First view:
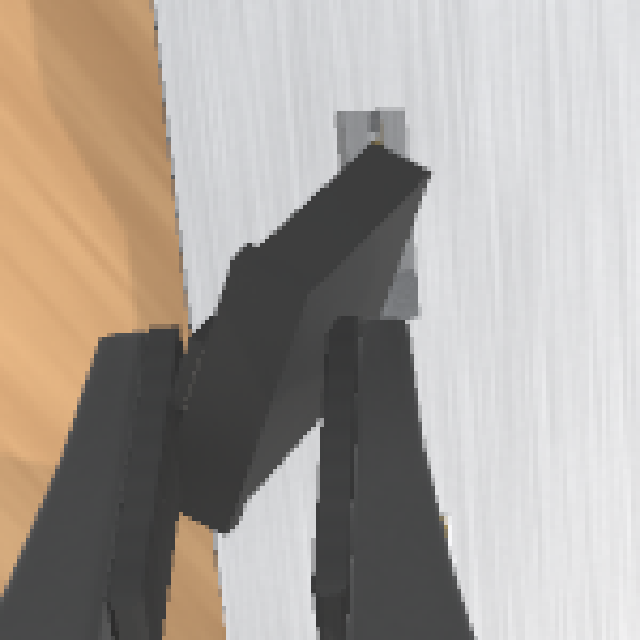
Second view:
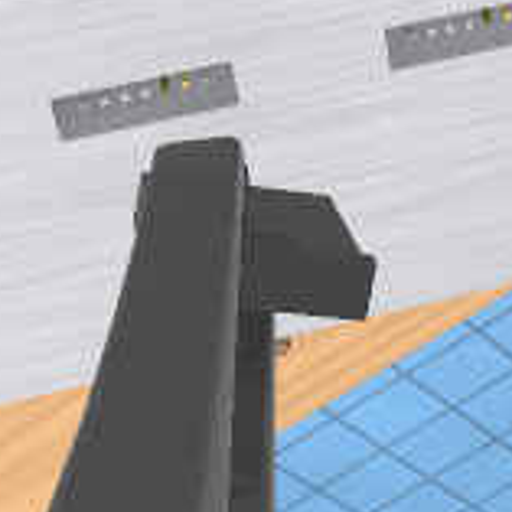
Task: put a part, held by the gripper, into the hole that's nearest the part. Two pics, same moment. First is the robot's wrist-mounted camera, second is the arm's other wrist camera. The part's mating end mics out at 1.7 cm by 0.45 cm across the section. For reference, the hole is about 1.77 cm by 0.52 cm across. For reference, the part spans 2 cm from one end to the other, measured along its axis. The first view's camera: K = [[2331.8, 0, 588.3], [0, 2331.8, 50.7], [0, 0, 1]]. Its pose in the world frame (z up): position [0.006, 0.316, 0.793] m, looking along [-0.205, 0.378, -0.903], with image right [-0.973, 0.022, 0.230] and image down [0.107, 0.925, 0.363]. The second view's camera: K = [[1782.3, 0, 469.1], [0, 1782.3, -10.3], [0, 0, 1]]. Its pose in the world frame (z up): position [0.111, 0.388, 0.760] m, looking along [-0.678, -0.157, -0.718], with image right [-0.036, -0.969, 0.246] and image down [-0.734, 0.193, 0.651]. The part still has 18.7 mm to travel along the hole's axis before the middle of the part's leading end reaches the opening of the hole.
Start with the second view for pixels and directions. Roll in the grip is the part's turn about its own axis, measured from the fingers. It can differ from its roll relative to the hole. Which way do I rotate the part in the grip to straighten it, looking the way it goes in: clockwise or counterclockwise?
counterclockwise
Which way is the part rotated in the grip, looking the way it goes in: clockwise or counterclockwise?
clockwise
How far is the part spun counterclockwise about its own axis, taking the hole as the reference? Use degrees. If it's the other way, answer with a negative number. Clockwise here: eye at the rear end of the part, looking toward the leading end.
-22
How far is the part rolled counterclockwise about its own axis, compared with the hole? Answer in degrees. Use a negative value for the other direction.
-22
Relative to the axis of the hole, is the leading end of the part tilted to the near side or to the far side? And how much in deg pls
21° to the far side
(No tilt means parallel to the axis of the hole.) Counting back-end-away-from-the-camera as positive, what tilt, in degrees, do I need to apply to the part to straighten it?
21 degrees
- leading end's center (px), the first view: (367, 259)
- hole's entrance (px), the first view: (378, 217)
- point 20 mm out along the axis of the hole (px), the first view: (369, 348)
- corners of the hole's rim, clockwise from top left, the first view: (334, 112), (405, 108), (420, 318), (352, 322)
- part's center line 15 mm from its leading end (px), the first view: (269, 359)
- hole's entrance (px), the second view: (146, 102)
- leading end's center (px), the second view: (232, 207)
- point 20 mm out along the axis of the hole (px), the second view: (165, 228)
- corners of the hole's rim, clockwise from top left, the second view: (49, 99), (231, 61), (240, 104), (61, 142)
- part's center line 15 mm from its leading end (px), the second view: (250, 258)
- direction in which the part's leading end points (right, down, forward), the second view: [-0.23, -0.16, 0.96]
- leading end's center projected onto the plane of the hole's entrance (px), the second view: (208, 91)
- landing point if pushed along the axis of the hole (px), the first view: (376, 143)
